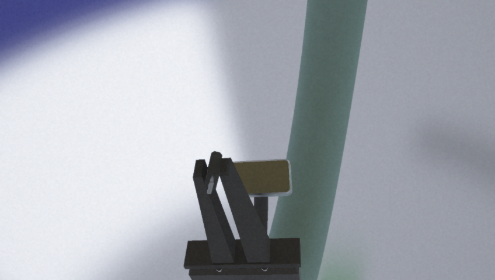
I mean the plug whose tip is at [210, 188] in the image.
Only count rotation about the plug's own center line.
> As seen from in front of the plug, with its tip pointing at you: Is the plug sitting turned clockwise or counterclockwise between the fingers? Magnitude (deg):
21 degrees clockwise
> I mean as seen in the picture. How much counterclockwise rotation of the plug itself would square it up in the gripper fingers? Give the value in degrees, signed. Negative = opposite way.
21
